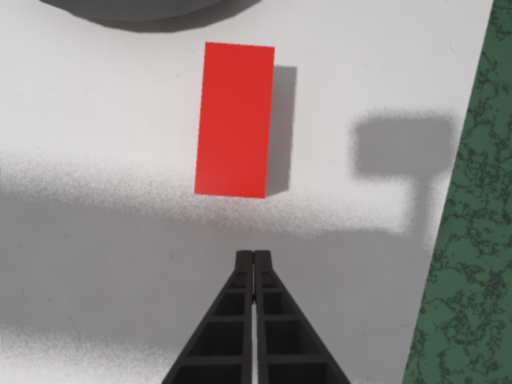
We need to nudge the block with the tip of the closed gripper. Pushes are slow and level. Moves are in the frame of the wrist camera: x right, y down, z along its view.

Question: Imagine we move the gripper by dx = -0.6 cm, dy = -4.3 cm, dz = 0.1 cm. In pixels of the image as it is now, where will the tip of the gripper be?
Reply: (243, 183)

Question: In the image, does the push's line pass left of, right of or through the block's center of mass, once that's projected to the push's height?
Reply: Through it

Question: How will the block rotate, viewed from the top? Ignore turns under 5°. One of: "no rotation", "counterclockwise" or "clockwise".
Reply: no rotation
